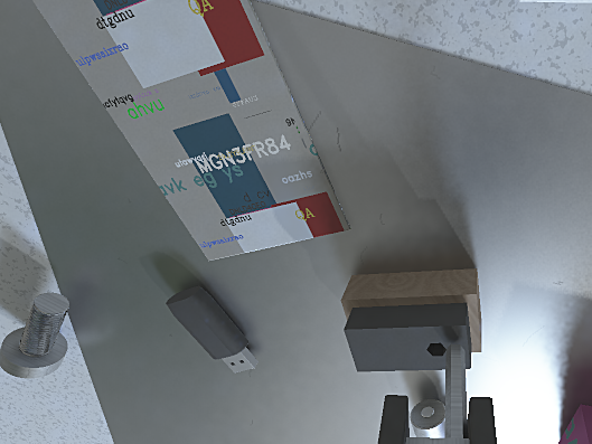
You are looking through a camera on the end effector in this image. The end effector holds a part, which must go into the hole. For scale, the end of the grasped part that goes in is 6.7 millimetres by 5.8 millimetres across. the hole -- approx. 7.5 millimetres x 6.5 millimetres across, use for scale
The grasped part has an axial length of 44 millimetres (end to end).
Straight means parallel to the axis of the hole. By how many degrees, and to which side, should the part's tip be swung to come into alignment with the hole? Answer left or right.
3.8 degrees, right

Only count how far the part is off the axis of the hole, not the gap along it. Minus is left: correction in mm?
-6.7 mm

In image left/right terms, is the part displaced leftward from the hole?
No

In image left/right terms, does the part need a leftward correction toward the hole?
Yes

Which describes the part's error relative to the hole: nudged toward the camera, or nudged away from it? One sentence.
It's nudged toward the camera.

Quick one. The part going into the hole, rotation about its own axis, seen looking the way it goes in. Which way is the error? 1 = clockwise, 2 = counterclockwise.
1
